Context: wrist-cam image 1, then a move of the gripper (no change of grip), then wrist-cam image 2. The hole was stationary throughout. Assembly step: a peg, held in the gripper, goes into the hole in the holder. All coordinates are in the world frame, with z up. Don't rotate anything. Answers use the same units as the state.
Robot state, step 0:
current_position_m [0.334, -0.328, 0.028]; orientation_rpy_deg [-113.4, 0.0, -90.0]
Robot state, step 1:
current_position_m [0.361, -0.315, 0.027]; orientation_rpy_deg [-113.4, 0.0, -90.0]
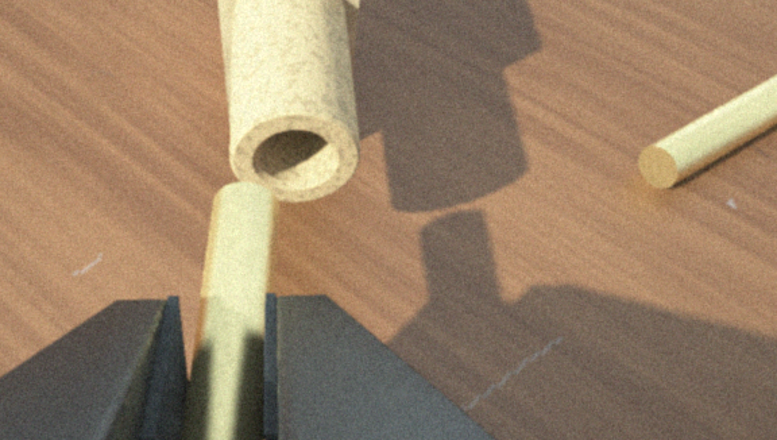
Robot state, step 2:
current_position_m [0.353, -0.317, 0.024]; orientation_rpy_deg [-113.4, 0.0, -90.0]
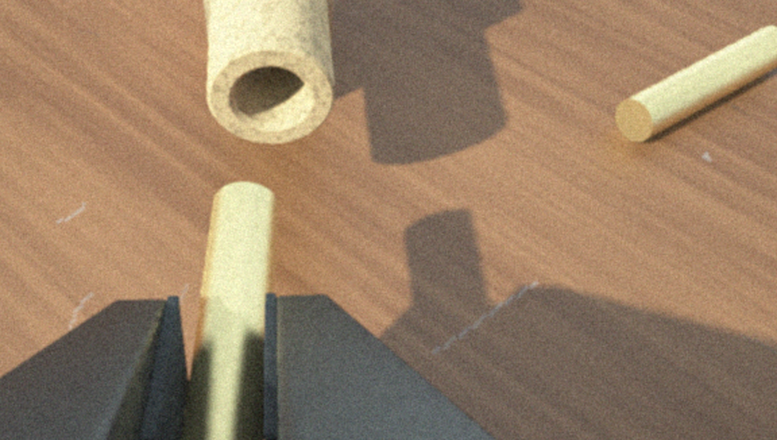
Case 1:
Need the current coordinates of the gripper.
[0.353, -0.317, 0.024]
